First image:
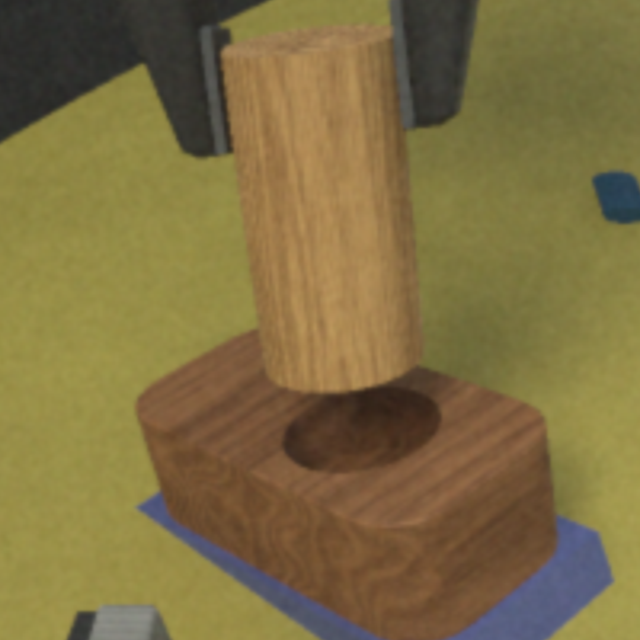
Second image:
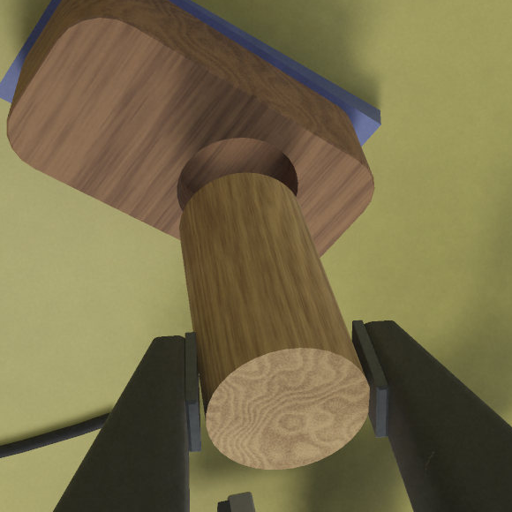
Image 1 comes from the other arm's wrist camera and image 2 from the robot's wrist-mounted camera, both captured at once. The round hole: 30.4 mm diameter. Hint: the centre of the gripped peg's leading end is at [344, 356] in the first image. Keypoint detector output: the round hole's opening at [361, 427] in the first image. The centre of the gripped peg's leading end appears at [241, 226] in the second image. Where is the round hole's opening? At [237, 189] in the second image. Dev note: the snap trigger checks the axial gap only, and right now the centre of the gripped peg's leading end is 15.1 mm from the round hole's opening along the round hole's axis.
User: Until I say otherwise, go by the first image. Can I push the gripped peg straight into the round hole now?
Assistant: No. Swing the gripped peg's back end 3.9° left and 2.7° to the near side, pivoting on its tip. Then push it straight in.
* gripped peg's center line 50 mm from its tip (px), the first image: [314, 85]
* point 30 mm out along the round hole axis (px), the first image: [332, 282]
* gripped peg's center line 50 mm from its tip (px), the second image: [280, 379]
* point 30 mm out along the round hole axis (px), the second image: [249, 268]
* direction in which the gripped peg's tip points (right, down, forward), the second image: [-0.14, -0.50, 0.86]
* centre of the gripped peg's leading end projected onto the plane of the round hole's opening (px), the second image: [235, 189]
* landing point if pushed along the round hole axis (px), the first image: [359, 427]

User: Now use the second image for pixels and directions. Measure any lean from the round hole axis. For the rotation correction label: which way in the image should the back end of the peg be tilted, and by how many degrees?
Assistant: Left, 3.4°

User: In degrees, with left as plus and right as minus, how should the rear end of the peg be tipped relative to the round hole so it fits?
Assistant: +3.4°
